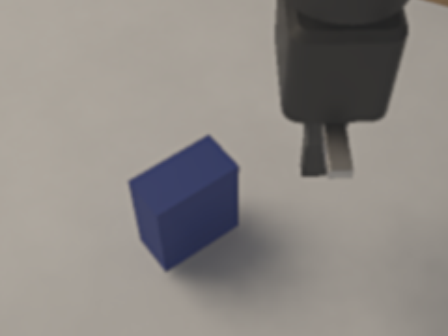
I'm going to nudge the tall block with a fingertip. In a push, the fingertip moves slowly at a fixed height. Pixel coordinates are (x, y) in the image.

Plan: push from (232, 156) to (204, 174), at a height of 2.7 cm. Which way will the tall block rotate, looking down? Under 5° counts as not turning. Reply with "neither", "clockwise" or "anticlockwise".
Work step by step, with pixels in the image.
In the image, it goes mostly left.
The center of mass is at (187, 204).
The push's line passes above the center of mass.
Pushing left, above the center of mass, turns it counterclockwise.
Answer: anticlockwise
